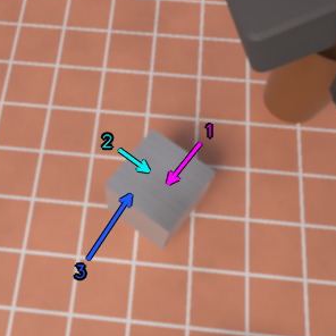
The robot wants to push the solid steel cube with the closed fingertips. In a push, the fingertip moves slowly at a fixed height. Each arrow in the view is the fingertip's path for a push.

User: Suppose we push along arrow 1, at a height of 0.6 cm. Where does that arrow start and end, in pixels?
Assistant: From (199, 144) to (168, 182)

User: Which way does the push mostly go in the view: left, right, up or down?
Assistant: down

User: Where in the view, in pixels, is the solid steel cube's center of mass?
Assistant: (157, 191)

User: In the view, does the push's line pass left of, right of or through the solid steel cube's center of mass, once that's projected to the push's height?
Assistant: Through it

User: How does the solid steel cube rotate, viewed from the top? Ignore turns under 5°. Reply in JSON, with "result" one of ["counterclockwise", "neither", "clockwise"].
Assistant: {"result": "neither"}
